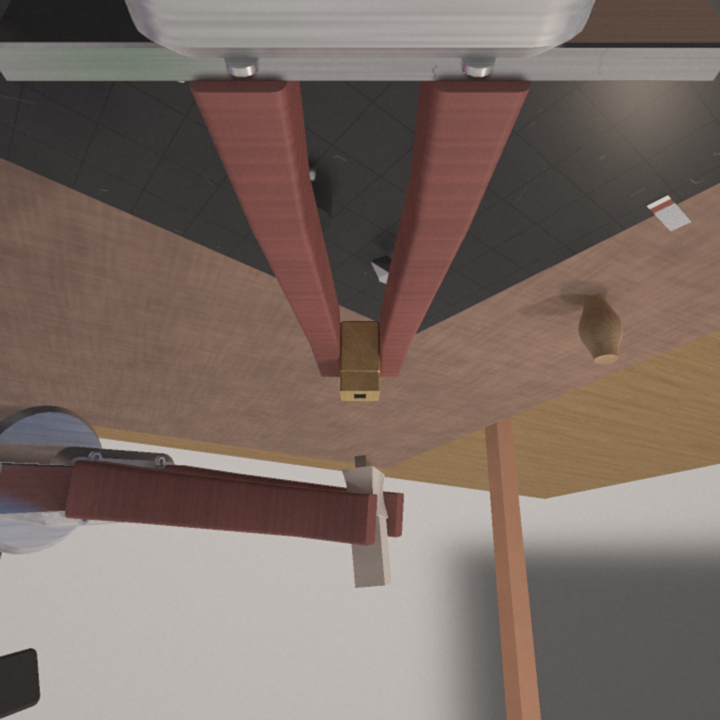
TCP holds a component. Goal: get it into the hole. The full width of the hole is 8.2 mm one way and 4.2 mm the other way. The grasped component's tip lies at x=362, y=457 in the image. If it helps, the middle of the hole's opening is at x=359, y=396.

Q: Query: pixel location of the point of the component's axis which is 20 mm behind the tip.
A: x=367, y=518

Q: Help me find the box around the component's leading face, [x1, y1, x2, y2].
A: [354, 454, 370, 460]

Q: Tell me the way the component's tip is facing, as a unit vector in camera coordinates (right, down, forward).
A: [-0.08, -0.92, 0.37]

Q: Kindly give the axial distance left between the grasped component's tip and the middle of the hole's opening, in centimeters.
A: 2.0

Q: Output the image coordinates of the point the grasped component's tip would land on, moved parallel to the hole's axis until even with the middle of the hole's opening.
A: x=362, y=400

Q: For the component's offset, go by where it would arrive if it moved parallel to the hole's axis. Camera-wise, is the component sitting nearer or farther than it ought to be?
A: farther

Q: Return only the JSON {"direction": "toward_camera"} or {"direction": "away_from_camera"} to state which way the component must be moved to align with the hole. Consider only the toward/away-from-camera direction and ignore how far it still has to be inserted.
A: {"direction": "toward_camera"}

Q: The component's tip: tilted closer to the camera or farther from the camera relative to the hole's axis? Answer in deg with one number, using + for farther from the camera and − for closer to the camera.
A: +7

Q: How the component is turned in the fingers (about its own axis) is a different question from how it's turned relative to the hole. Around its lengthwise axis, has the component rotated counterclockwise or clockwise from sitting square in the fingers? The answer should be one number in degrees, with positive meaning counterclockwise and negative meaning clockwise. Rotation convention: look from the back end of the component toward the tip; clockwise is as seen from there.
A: -10

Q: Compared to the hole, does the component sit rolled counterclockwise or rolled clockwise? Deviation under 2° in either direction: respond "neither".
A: Counterclockwise

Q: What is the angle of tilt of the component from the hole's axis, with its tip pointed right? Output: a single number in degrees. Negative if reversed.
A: -5
